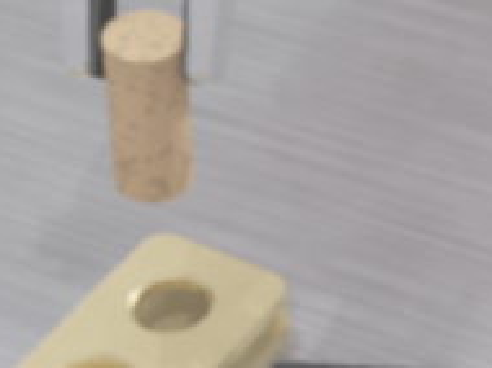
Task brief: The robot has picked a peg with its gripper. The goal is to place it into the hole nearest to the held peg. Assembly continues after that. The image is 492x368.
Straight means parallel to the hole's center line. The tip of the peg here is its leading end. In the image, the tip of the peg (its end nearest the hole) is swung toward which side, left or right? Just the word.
left

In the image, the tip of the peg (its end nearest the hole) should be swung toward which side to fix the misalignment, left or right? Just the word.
right

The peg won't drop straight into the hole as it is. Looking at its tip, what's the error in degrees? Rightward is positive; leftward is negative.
-4.0°
